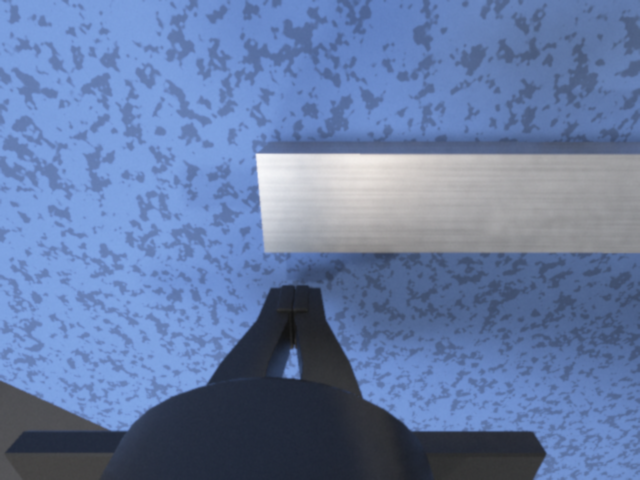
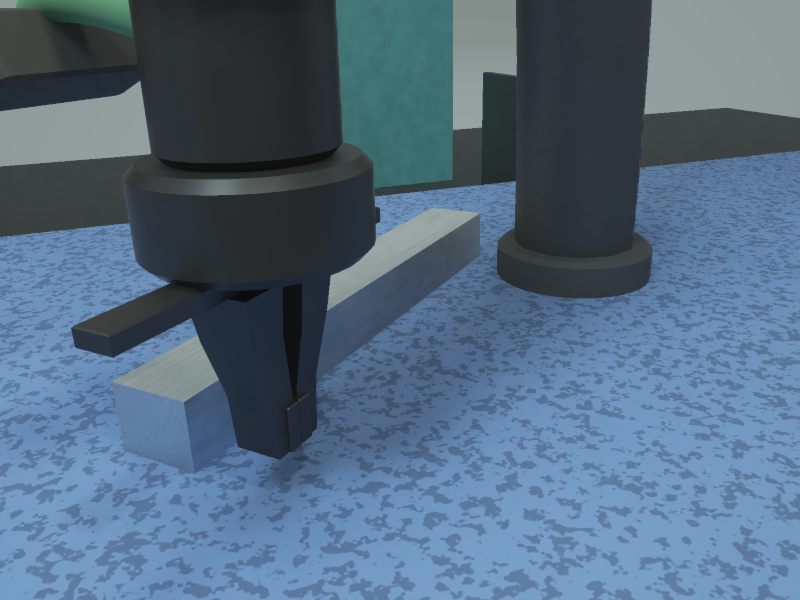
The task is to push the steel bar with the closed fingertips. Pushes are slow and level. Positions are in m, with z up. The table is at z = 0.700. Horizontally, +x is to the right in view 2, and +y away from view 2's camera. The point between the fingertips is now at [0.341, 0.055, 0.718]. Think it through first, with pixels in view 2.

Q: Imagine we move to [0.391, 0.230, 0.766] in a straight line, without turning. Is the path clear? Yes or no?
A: Path of the gripper's tip: [278, 437] to [415, 179]
Height above the table: 0.018 m to 0.066 m
Nothing is in the way.
Answer: Yes
